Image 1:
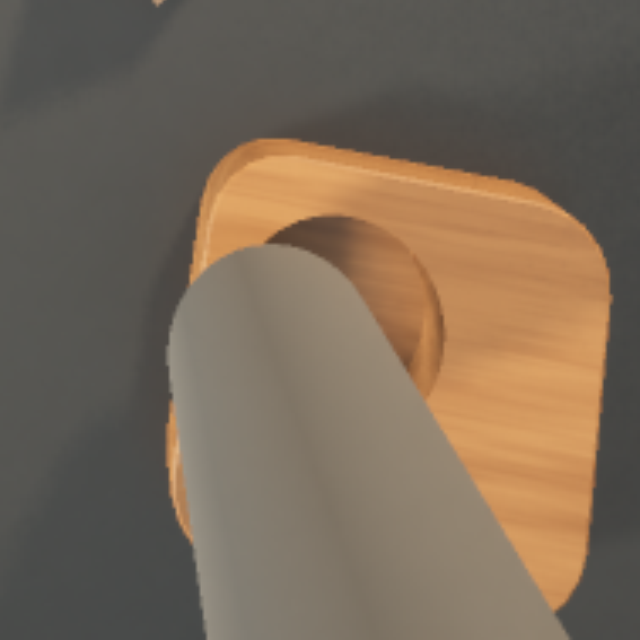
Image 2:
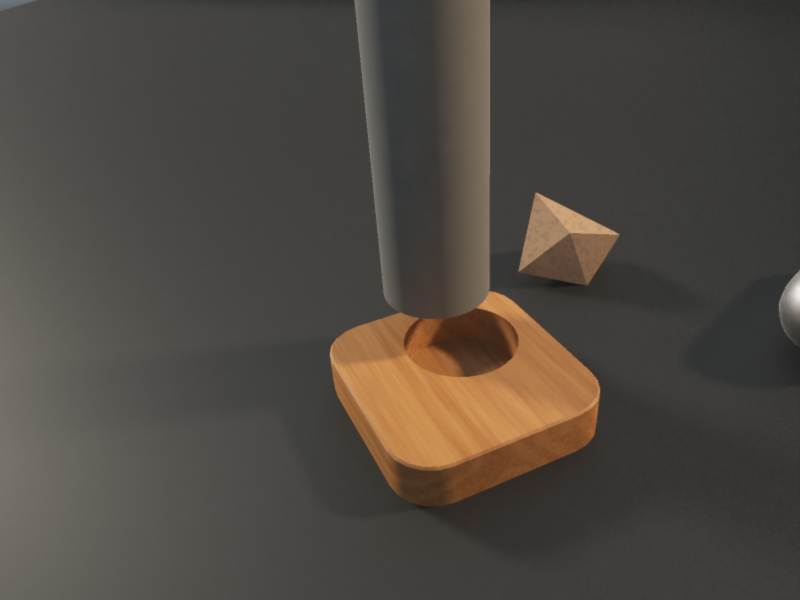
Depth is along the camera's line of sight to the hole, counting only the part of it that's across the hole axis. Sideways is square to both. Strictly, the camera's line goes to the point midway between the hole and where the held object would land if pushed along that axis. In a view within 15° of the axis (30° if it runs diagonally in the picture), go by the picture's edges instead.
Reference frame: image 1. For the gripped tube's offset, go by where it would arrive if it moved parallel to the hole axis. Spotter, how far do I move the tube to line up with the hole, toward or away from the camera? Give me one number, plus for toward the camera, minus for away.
-5 mm

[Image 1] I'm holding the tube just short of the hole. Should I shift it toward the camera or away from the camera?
I should shift it away from the camera.

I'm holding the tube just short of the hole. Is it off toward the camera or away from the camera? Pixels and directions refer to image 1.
It's off toward the camera.

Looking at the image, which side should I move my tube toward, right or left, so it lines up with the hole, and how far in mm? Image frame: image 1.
Right, 10 mm

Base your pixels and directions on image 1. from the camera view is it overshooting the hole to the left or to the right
to the left

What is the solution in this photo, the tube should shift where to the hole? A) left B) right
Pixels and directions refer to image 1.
B
